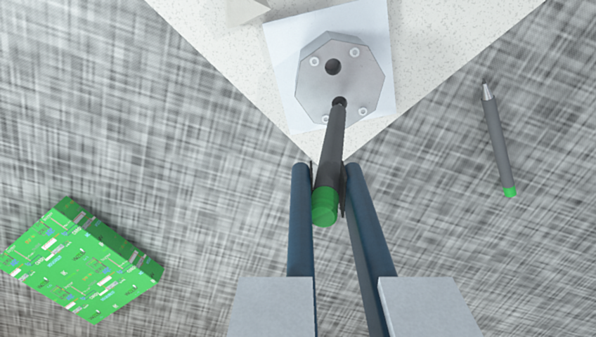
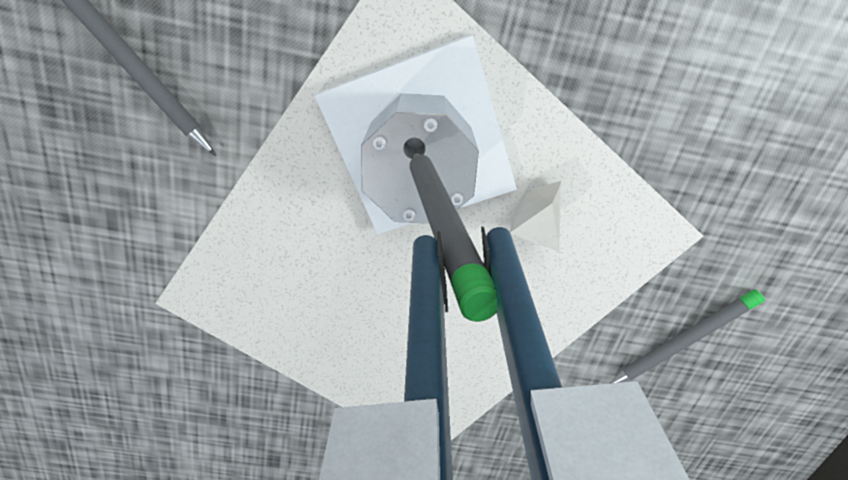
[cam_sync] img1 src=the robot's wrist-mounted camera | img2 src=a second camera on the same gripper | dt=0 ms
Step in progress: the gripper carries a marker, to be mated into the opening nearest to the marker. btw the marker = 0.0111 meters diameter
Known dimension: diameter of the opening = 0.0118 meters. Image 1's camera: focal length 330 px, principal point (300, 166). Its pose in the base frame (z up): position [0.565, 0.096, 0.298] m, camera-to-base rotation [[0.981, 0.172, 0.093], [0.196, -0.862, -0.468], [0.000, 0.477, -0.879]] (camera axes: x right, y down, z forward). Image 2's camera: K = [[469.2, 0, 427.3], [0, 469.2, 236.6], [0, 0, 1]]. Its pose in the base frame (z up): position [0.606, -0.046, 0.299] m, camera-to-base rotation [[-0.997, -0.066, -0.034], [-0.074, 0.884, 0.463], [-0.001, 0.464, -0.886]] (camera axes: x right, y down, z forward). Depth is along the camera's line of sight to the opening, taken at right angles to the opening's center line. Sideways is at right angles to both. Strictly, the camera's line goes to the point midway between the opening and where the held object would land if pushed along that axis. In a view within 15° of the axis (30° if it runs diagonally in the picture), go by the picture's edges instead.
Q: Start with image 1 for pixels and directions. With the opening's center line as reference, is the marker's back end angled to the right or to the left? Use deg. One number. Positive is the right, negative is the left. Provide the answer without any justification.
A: -8

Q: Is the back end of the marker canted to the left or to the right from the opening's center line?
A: left

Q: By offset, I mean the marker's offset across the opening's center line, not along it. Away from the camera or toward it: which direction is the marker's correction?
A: Away from the camera.

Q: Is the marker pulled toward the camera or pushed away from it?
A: pulled

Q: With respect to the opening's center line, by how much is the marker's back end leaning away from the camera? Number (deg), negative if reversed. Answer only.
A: -3

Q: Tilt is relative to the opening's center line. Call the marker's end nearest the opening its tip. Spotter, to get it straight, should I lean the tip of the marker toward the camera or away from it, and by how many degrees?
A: Toward the camera, 3°

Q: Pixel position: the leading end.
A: (339, 103)

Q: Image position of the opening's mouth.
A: (339, 103)

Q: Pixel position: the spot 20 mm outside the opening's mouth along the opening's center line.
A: (342, 112)

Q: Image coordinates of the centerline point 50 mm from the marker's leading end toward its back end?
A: (335, 129)

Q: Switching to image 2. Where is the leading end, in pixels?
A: (415, 154)

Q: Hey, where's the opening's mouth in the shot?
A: (414, 148)

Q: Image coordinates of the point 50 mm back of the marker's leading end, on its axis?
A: (430, 188)

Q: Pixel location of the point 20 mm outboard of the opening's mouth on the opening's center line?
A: (413, 160)

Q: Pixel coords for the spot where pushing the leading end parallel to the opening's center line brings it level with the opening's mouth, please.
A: (415, 151)

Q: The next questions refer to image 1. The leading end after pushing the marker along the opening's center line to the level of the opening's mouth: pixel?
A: (338, 101)

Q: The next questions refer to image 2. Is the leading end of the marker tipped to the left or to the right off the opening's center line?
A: left

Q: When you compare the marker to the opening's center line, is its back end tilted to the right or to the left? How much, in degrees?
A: right, 8°
